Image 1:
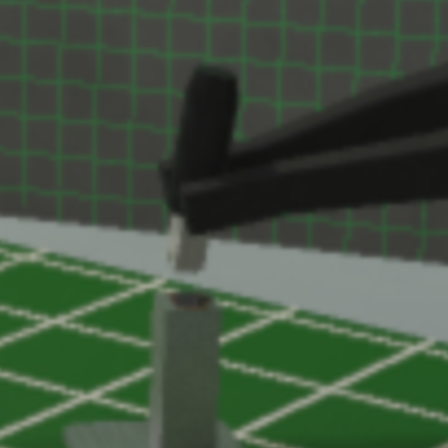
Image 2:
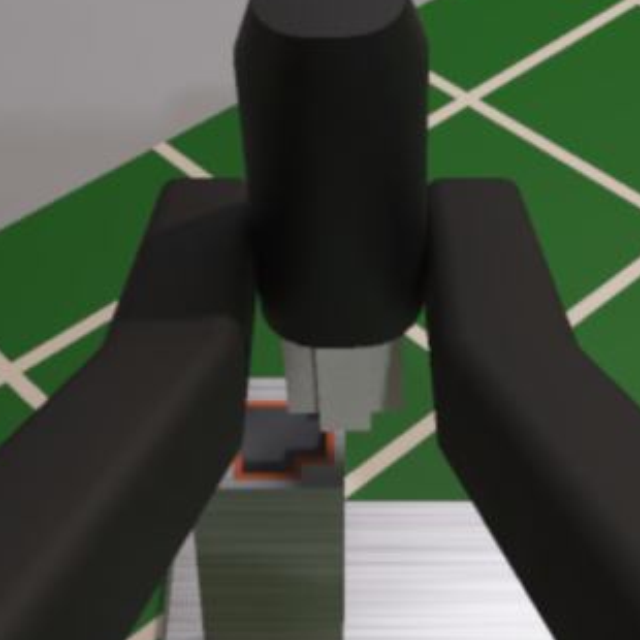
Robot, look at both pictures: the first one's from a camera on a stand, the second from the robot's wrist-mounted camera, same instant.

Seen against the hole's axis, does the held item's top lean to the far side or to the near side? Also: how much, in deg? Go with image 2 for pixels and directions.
near side, 8°
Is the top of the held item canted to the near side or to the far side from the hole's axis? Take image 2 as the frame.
near side
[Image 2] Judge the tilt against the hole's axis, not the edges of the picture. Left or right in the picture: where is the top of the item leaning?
Left
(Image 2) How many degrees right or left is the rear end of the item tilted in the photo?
2° left.
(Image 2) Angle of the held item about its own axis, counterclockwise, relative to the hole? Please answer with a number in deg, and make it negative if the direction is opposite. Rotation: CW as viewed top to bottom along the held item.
0
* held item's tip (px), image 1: [181, 266]
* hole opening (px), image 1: [187, 300]
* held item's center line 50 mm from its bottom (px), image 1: [214, 81]
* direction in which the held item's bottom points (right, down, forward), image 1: [-0.17, 0.92, 0.35]
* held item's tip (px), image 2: [345, 386]
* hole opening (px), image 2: [269, 431]
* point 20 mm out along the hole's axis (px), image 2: [263, 293]
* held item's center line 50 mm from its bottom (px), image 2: [329, 18]
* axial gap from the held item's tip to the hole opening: 6.8 mm
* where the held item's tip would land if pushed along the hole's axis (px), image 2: [345, 430]
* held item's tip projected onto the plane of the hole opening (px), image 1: [180, 291]
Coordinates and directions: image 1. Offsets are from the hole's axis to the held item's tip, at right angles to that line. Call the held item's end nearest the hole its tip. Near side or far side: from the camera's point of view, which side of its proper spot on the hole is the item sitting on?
Far side
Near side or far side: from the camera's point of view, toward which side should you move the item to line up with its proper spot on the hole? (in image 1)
Near side
